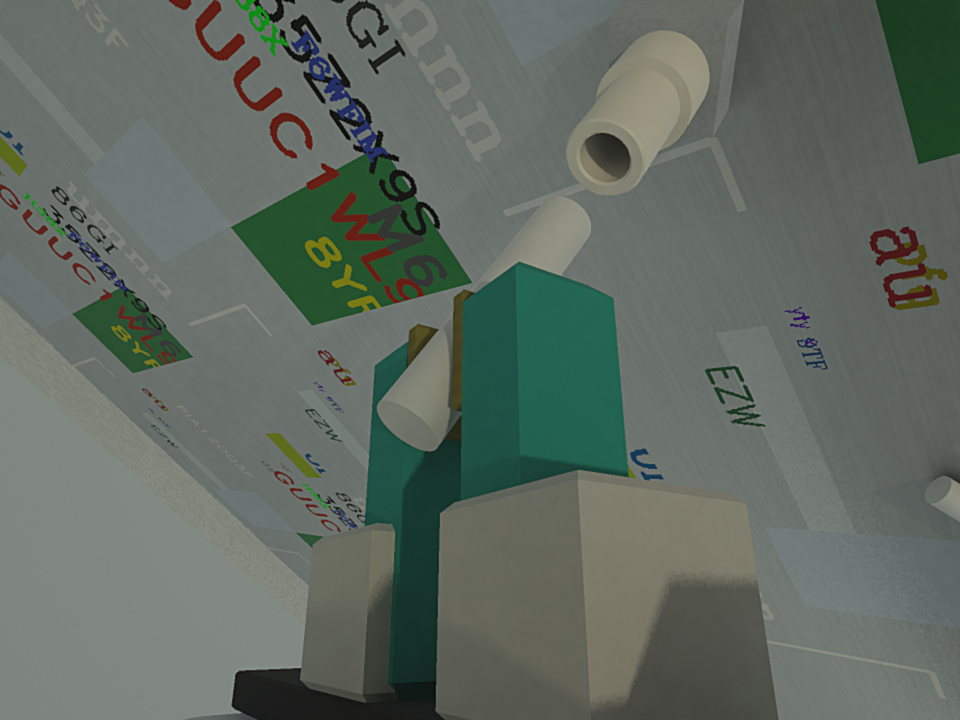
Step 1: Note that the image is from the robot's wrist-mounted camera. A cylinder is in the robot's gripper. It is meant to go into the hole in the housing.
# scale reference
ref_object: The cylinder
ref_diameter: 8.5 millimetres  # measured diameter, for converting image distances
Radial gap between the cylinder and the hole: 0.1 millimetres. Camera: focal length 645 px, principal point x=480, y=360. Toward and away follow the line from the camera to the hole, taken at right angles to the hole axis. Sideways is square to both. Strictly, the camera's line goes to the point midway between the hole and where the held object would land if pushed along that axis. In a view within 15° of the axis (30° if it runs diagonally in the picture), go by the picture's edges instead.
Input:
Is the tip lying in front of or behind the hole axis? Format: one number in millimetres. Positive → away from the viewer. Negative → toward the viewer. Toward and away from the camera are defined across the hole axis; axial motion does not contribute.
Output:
0.3

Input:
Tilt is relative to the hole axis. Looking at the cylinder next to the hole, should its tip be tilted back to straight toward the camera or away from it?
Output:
Its tip should be tilted back away from the camera.

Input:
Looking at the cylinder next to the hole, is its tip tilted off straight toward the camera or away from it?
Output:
Its tip is tilted off toward the camera.

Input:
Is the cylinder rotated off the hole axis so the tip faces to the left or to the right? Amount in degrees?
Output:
right, 1°
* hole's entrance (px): x=603, y=159
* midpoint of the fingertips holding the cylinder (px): x=479, y=321
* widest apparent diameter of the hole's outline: 53 px
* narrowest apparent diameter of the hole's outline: 47 px
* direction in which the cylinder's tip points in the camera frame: [0.51, -0.68, 0.52]
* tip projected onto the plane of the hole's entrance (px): x=606, y=163
